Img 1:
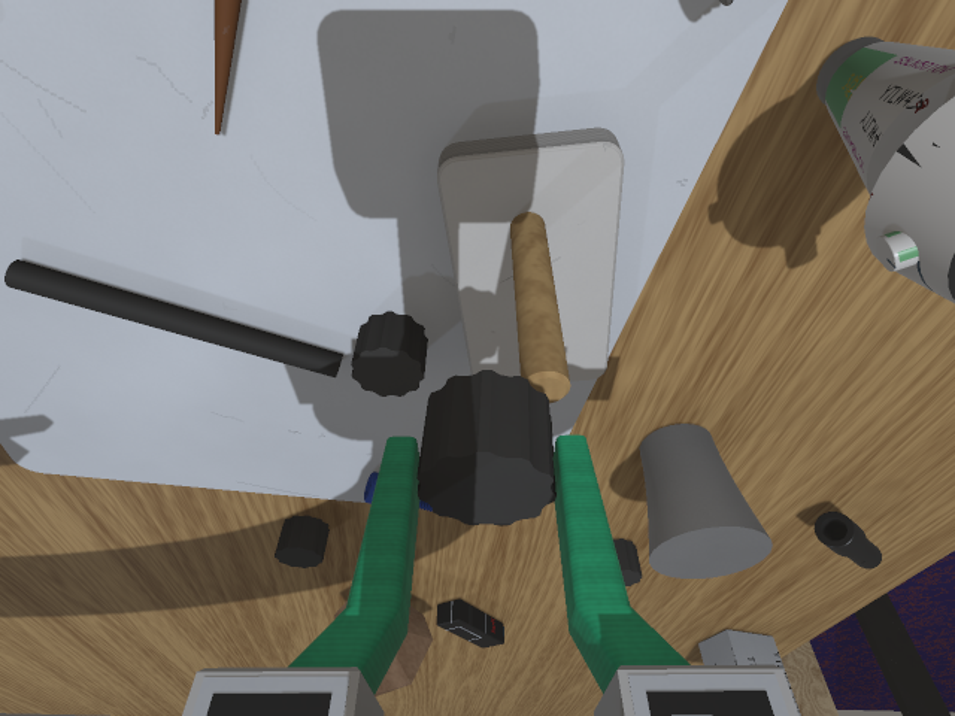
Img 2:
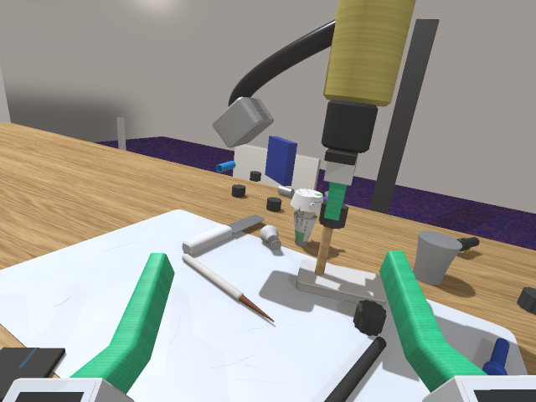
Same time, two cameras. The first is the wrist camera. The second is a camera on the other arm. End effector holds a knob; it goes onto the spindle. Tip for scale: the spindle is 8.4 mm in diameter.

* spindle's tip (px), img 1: x=546, y=391
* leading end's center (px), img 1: x=488, y=412
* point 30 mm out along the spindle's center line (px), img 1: x=566, y=565
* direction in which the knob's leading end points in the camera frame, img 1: [0.04, -0.70, 0.71]
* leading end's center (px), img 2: x=331, y=223
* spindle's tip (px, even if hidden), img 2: x=329, y=221
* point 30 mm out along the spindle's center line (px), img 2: x=336, y=187
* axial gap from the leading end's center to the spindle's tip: 2.6 mm
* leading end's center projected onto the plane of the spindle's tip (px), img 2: x=331, y=226
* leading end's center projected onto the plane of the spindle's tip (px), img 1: x=488, y=400
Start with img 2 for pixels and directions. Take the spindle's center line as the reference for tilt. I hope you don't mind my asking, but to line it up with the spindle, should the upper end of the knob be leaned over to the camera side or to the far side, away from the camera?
Far side
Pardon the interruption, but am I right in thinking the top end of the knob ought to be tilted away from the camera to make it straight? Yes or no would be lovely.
Yes
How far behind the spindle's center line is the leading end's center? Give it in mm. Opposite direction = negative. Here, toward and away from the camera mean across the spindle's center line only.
-10.0
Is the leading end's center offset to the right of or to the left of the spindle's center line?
right
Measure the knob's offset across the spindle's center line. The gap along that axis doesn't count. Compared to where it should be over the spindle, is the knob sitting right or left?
right
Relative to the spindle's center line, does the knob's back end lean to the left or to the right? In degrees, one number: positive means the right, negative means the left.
0
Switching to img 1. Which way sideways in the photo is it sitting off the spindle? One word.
left
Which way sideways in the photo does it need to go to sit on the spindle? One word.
right
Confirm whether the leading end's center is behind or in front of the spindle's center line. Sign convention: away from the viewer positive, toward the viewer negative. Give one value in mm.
1.7
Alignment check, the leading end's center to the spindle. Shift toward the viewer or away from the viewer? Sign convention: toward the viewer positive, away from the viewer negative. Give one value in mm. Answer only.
1.7
